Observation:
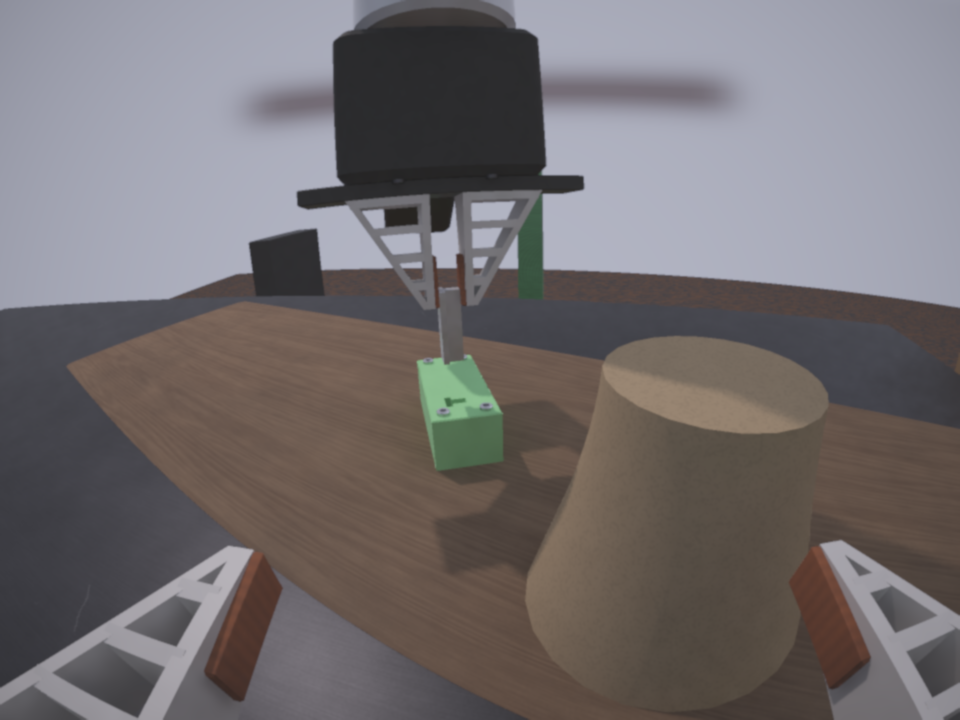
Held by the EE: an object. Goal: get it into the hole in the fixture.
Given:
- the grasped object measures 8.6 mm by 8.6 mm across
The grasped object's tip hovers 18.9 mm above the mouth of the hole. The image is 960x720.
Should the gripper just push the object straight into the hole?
Yes. It's lined up and straight, so push it straight in.
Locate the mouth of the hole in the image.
x=455, y=401
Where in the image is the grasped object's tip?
x=453, y=360
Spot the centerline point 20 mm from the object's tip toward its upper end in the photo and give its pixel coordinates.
x=449, y=314
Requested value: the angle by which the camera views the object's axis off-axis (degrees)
68.6°
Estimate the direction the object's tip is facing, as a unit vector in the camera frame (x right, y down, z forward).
[0.04, 0.93, 0.38]
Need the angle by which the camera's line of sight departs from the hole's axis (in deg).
63.8°
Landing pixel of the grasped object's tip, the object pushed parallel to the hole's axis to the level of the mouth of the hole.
x=455, y=401
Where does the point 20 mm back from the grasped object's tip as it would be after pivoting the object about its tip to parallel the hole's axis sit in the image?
x=450, y=313
